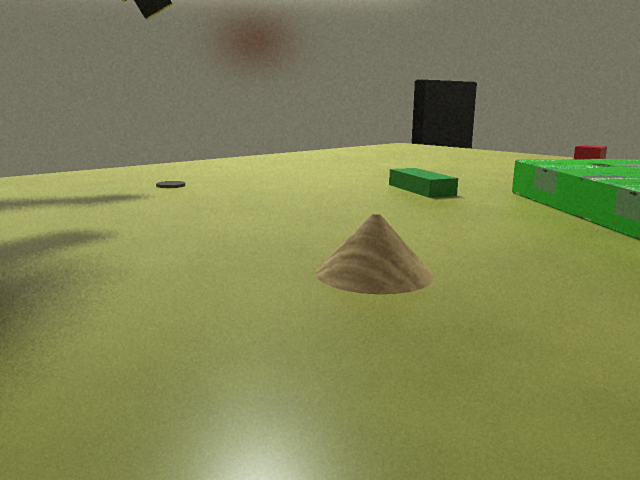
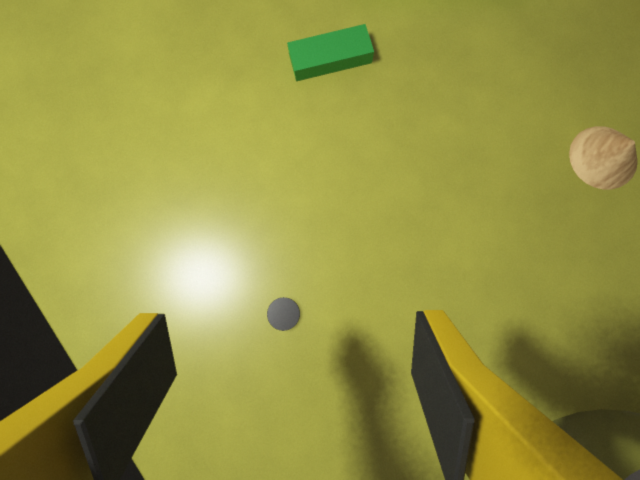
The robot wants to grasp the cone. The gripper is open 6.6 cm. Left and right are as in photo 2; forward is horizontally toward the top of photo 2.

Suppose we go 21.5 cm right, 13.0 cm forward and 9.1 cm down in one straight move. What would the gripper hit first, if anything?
Nothing
